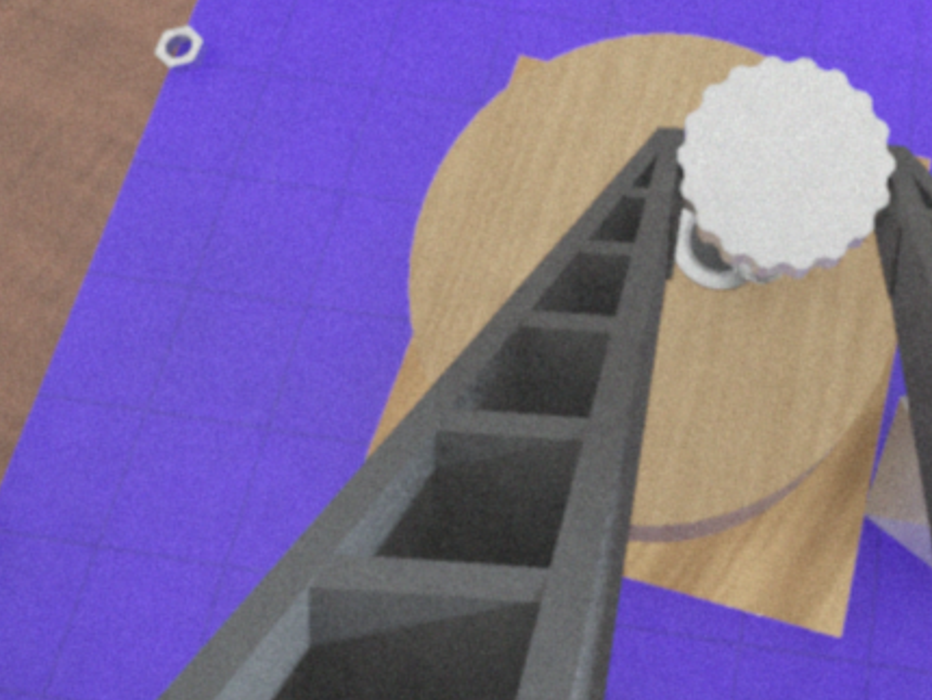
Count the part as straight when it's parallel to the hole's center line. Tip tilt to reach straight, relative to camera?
5.2° toward the camera.
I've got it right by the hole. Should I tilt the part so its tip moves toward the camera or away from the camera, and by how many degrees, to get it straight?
Tip toward the camera, 5.2°
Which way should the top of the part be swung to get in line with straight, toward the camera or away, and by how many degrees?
Away from the camera, 5.2°
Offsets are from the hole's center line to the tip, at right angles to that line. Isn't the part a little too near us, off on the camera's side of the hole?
Yes
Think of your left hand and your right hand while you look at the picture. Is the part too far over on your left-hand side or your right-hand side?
It's too far over on the right-hand side.
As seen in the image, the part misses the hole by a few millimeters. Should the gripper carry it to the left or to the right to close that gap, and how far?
To the left, 7.6 mm
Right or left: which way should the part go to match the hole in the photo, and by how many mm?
Left, 7.6 mm
